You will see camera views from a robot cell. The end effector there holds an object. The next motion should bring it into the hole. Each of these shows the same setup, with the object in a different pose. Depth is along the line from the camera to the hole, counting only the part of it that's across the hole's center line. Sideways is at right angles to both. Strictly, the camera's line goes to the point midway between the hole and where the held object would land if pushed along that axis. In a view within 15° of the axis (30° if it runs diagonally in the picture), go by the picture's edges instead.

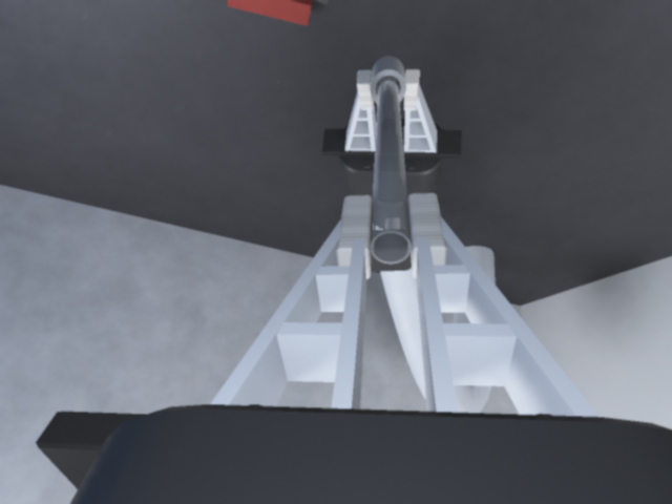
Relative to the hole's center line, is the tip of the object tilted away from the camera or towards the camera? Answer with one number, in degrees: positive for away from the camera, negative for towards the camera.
0

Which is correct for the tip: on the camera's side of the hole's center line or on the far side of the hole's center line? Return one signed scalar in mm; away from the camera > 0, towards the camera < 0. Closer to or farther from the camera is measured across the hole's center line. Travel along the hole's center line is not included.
0

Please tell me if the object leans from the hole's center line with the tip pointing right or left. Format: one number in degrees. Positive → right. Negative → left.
0
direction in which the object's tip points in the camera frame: [0.09, -0.59, 0.80]

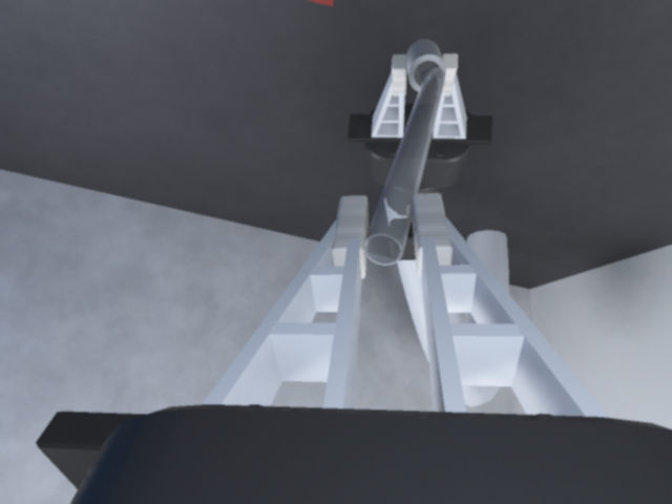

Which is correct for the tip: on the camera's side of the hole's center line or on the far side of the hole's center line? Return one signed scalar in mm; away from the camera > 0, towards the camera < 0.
+2

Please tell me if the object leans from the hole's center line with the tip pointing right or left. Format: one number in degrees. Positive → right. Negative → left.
+10
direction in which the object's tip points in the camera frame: [0.27, -0.62, 0.74]

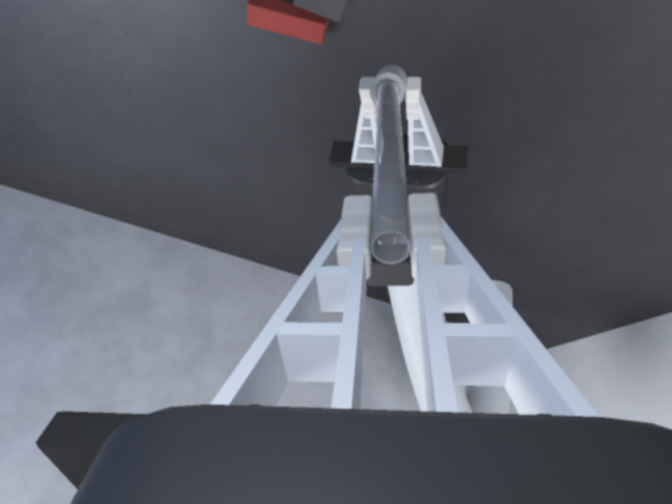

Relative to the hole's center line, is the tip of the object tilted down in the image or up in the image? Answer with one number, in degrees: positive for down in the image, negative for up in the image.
-6

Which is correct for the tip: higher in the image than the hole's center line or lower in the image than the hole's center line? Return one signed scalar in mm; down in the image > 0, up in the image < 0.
-2

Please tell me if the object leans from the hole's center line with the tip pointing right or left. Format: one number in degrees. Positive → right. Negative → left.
-5
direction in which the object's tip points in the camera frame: [0.09, -0.59, 0.80]
